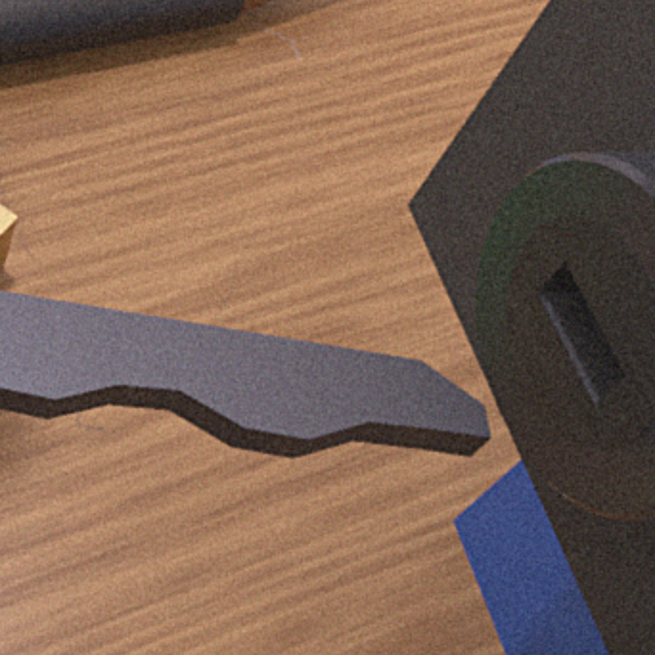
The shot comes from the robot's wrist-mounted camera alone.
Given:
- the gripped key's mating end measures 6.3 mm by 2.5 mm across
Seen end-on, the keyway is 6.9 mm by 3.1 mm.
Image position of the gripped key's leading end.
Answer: (477, 431)

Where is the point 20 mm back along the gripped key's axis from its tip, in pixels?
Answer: (108, 368)

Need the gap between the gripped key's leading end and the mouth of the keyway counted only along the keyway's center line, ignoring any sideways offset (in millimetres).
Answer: 4.7 mm

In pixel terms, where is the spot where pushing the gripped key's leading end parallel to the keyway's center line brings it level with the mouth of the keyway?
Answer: (561, 430)

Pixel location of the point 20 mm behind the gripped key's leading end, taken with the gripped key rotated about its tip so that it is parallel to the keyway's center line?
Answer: (116, 436)

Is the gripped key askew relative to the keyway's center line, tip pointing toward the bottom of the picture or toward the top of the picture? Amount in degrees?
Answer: Down, 10°

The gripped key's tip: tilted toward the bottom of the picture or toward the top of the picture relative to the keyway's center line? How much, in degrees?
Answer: Down, 10°

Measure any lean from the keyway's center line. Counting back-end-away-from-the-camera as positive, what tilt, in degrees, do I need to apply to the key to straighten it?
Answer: -6 degrees

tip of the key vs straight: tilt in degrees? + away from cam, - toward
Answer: -6°

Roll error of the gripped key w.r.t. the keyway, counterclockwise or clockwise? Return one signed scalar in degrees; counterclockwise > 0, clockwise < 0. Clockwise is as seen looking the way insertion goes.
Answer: -1

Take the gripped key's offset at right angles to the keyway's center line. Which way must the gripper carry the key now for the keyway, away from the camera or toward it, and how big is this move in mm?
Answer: Toward the camera, 2.7 mm.

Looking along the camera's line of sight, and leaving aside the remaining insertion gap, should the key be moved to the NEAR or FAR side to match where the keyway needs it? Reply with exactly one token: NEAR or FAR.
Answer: NEAR
